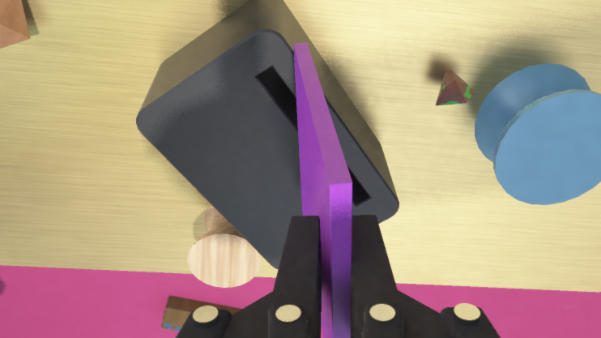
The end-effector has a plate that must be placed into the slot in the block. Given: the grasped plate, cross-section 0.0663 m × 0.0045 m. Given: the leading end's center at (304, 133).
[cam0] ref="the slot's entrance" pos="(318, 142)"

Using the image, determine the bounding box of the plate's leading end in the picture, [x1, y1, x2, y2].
[293, 42, 313, 209]
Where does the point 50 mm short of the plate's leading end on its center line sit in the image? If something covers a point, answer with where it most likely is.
(321, 214)
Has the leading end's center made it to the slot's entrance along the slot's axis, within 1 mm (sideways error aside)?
no
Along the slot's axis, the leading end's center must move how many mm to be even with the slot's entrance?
7.2 mm
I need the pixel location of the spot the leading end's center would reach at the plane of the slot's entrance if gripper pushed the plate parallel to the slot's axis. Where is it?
(303, 124)
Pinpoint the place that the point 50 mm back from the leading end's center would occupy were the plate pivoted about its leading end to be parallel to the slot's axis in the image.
(312, 220)
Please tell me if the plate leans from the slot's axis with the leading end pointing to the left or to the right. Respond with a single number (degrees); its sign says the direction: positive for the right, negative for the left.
-3
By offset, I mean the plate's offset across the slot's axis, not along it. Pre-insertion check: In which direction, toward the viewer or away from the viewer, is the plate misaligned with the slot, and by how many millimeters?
Toward the viewer, 8.3 mm
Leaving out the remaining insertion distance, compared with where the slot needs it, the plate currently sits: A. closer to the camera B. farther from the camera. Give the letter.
A
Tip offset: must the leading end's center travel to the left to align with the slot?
no
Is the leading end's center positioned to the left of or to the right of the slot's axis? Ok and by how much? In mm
left, 4.7 mm
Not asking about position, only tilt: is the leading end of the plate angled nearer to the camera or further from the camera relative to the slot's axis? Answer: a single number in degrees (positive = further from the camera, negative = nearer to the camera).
2
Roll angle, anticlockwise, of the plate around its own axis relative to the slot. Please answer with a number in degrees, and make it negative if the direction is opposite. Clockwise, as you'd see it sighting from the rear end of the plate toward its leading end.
-31
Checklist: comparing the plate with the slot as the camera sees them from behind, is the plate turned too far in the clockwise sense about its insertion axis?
Yes
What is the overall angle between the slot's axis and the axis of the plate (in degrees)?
4°
